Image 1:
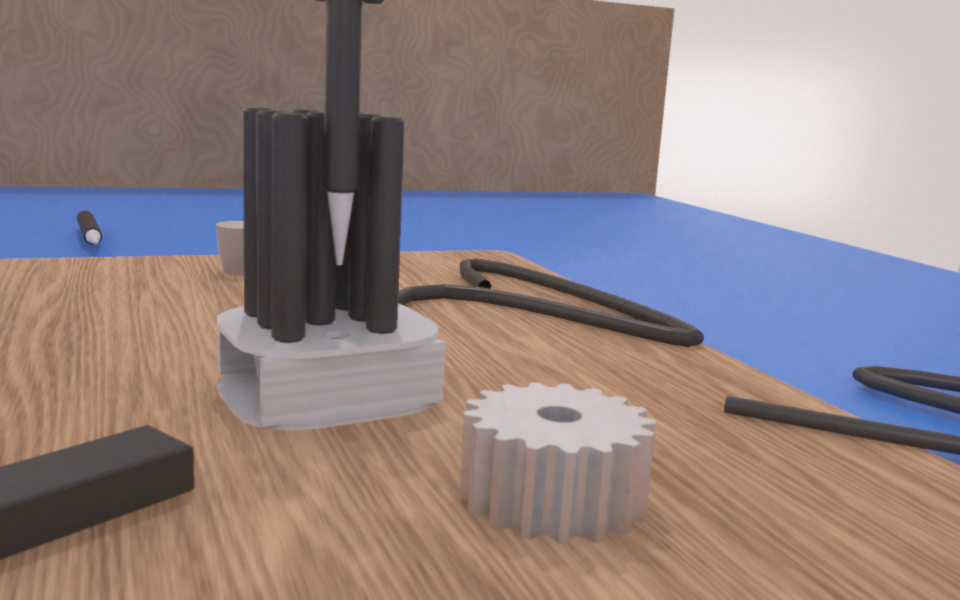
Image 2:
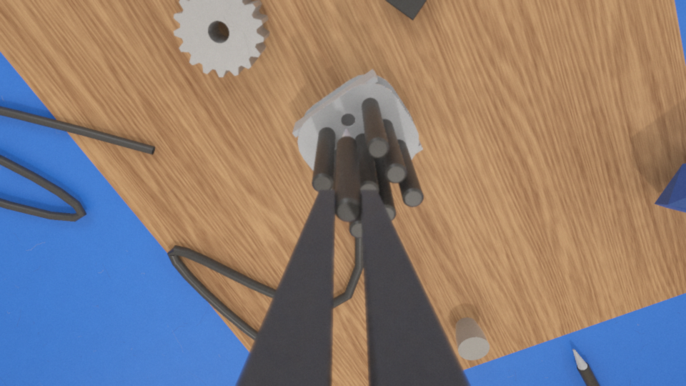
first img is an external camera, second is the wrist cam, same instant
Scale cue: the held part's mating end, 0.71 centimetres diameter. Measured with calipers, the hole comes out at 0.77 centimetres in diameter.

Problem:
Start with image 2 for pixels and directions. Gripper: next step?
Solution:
Shift the held part 0.9 mm right and 1.9 mm away from the camera. Then slide it straight in.
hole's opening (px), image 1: (336, 334)
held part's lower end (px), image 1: (339, 264)
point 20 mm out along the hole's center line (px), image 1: (337, 265)
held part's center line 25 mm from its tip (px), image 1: (341, 173)
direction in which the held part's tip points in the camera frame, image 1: [-0.06, 0.97, 0.24]
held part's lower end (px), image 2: (346, 130)
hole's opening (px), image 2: (348, 120)
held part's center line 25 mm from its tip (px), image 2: (347, 148)
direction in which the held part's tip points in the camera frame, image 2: [0.00, -0.45, 0.89]
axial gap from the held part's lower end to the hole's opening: 20.8 mm
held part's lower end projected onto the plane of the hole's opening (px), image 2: (346, 116)
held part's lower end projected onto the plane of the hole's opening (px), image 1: (337, 337)
